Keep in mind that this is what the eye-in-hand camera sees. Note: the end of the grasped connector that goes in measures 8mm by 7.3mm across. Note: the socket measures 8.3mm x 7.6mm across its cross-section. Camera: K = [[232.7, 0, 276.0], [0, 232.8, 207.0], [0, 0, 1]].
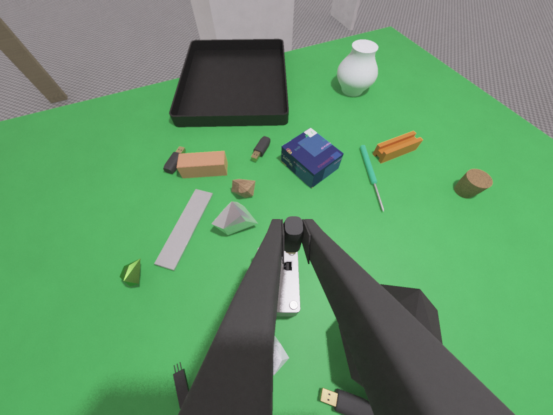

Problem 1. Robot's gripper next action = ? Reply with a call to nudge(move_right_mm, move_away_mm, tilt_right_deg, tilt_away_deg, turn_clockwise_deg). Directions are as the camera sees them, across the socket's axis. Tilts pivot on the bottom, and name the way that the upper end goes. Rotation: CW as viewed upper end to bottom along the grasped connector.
nudge(0.0, -0.1, 0, 0, 0)

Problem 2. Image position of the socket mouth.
(287, 266)

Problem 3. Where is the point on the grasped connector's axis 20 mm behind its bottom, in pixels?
(291, 238)

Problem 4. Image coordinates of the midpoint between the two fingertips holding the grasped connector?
(292, 231)

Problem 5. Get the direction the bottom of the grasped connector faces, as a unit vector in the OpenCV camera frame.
[0.00, 0.50, 0.87]

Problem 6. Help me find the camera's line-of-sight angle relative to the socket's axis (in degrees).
16°

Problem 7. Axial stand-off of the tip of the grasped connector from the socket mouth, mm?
Hard to tell at this size: about 26 to 48 mm. A closer look would help.

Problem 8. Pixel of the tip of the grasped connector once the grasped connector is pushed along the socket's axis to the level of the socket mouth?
(287, 266)
